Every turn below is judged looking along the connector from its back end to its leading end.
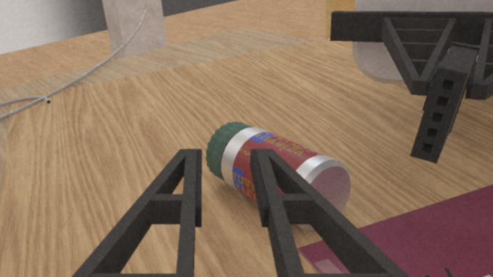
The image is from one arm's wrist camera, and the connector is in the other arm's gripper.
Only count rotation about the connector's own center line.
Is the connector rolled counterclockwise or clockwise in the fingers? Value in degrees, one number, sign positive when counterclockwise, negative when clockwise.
+9.0
